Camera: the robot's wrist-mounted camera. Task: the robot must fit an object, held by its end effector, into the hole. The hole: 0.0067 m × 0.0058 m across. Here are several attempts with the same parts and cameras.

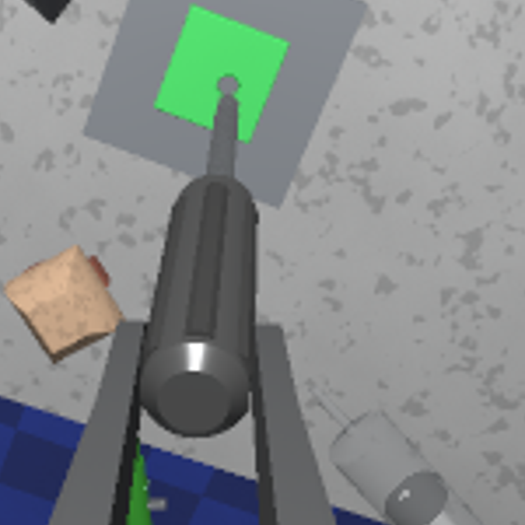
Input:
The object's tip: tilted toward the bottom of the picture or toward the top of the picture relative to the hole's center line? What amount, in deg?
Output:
Up, 4.4°

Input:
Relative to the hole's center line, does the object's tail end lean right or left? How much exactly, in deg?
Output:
Left, 1.7°

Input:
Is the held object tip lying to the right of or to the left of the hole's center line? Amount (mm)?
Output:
Right, 0.1 mm

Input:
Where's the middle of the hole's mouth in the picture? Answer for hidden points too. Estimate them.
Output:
(228, 87)

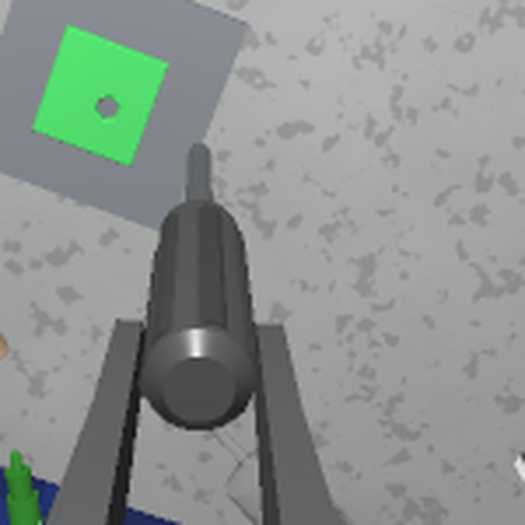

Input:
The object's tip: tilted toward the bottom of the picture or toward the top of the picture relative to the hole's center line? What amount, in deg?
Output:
Up, 0.7°

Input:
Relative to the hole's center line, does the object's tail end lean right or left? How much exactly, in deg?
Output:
Right, 0.6°

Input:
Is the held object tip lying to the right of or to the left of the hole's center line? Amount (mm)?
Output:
Right, 26.0 mm

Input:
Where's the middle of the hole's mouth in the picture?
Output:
(107, 109)
